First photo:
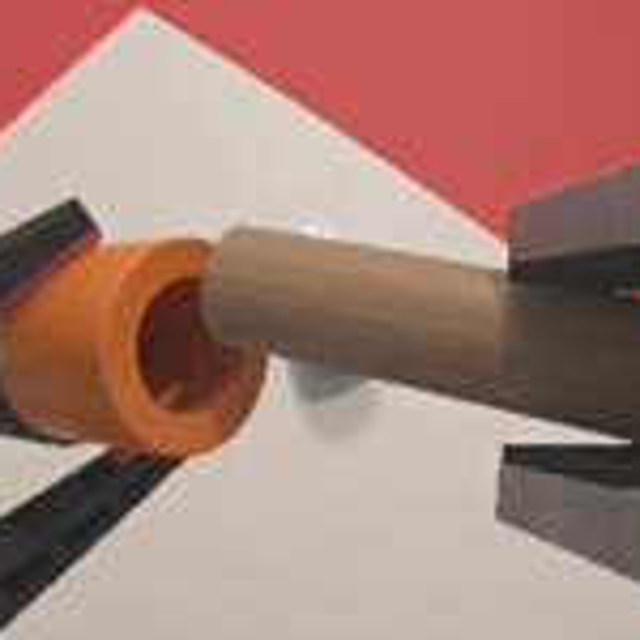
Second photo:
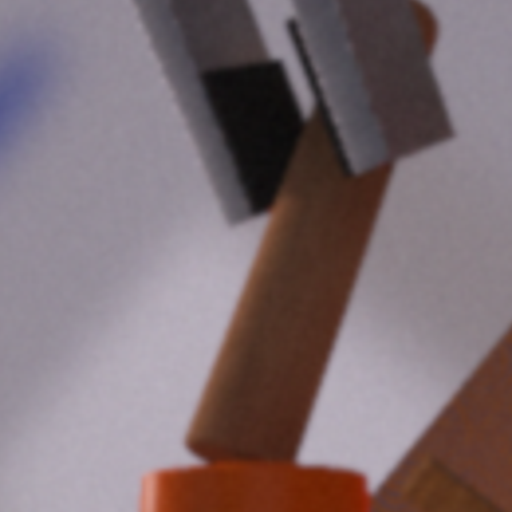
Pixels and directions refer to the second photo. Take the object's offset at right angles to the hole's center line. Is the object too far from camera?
Yes
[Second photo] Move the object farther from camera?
No
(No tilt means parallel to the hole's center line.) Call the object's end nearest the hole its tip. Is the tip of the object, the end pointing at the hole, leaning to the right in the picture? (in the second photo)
No
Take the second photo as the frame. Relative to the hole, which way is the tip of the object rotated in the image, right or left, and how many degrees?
Left, 19 degrees
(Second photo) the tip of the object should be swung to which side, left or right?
right
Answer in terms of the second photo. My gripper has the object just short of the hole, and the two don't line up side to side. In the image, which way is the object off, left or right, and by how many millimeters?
Left, 3 mm
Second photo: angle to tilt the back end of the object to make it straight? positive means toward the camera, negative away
+4°
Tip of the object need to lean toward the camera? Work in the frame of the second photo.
No
